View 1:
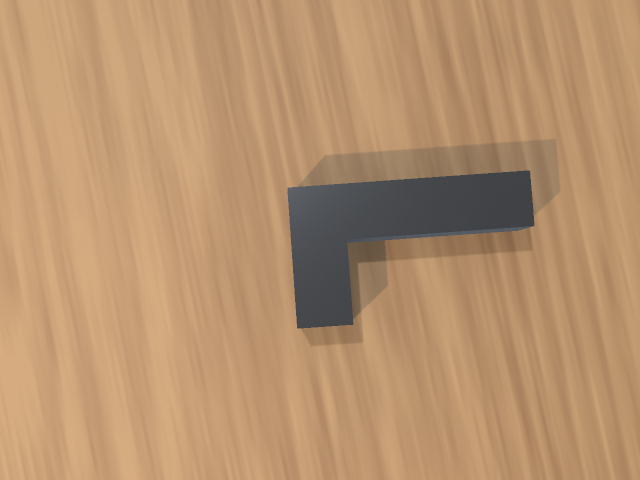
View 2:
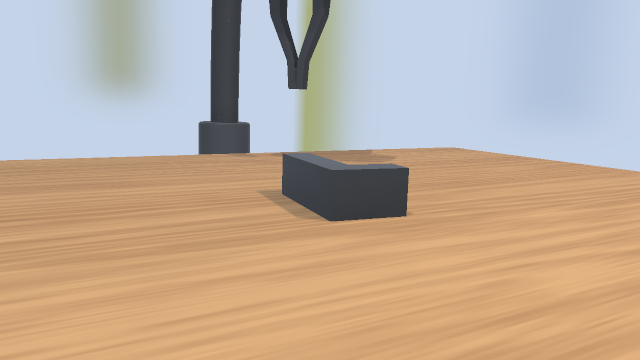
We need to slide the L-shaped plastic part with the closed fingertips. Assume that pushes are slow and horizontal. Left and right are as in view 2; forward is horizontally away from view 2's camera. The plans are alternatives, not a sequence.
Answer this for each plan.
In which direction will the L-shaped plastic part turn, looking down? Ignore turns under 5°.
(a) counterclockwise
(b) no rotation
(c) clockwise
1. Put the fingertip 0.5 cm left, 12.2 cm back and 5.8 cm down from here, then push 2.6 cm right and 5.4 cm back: b
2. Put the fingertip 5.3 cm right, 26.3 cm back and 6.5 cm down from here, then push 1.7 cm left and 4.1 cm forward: b
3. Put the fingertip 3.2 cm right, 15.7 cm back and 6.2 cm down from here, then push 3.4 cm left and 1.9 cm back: a
